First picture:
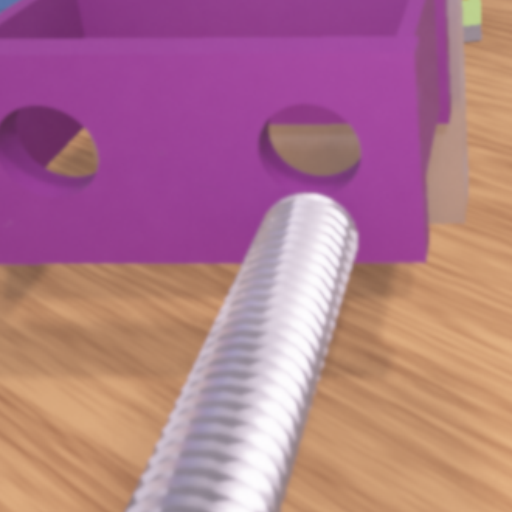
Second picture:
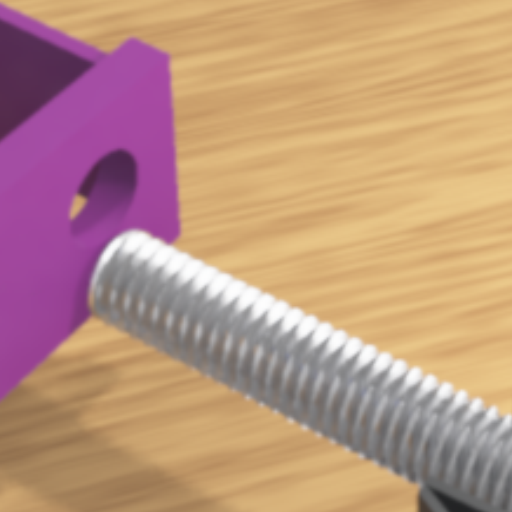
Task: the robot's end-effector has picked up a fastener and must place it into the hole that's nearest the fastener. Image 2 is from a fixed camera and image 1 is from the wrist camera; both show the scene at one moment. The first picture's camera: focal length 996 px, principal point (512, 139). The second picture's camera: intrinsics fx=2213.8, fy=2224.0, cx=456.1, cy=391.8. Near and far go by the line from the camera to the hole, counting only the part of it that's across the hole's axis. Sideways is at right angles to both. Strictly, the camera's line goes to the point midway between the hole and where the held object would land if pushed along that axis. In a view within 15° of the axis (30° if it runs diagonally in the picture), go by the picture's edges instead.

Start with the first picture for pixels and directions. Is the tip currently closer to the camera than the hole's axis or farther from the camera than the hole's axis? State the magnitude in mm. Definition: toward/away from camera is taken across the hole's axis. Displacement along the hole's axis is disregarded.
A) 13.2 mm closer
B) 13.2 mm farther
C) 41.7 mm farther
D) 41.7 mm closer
B
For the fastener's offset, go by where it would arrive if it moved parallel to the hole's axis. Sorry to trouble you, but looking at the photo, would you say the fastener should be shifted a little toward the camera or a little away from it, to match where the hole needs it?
toward
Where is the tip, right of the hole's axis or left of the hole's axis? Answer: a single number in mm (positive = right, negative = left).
5.2
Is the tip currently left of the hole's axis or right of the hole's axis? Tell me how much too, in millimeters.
Right, 5.2 mm
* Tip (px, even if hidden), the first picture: (310, 233)
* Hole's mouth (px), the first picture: (309, 151)
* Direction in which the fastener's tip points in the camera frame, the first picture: [0.01, -0.43, 0.90]
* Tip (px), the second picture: (116, 273)
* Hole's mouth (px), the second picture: (104, 198)
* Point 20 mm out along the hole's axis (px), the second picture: (209, 251)
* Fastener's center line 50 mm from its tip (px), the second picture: (380, 409)
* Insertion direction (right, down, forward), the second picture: [-0.84, -0.42, 0.34]
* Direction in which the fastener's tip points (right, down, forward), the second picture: [-0.84, -0.42, 0.34]
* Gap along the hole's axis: 1.8 mm
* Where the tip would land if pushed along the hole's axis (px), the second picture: (107, 269)
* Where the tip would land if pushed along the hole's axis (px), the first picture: (312, 228)
